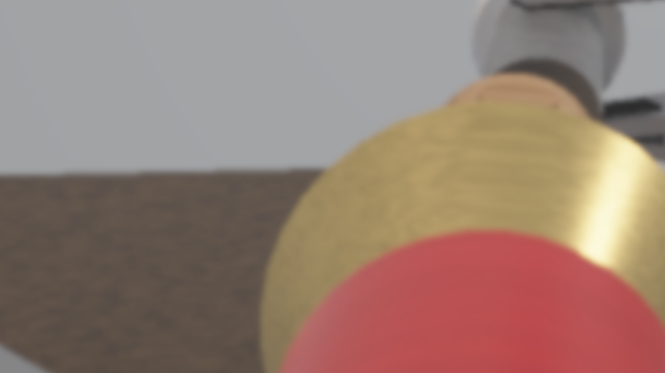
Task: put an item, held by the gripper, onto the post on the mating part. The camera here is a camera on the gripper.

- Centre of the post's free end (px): [537, 119]
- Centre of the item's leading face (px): [512, 158]
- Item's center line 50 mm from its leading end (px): [495, 323]
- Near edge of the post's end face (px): [547, 57]
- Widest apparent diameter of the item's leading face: 176 px
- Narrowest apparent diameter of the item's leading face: 168 px
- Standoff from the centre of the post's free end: 16.4 mm
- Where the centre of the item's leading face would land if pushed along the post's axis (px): [519, 118]
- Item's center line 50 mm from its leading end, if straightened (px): [483, 329]
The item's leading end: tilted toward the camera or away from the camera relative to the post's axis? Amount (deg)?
Away, 1 degree
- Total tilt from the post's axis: 1 degree
